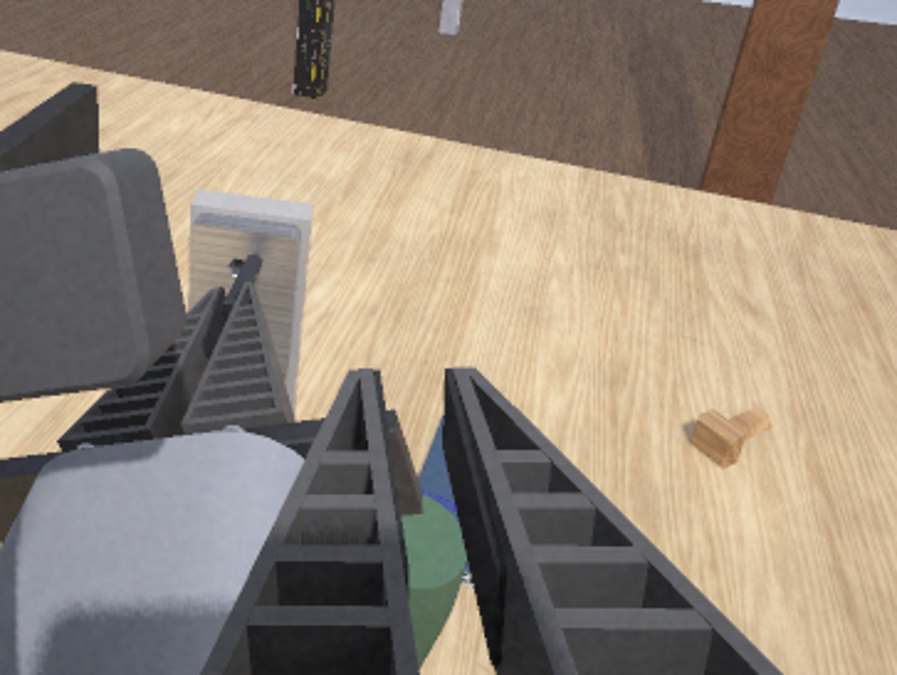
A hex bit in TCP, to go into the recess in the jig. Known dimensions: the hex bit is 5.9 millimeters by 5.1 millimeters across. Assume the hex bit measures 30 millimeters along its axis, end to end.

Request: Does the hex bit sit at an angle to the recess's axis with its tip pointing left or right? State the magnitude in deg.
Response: Right, 4 degrees

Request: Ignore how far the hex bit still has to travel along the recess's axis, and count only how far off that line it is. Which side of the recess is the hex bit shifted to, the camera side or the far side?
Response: The camera side, 5 mm.

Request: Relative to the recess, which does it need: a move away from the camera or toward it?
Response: away

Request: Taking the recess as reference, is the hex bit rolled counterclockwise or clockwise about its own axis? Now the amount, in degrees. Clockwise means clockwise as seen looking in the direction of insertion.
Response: Can't tell exactly from this view: probably between 13 degrees counterclockwise and 51 degrees counterclockwise. I'd look again from closer, or from another side.

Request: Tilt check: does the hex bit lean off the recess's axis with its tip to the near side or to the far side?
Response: Far side
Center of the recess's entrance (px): [239, 268]
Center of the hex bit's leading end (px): [255, 260]
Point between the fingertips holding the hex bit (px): [238, 300]
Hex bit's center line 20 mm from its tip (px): [239, 291]
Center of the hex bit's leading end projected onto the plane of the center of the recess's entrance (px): [255, 260]
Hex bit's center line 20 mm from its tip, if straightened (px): [243, 296]
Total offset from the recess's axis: 6 mm
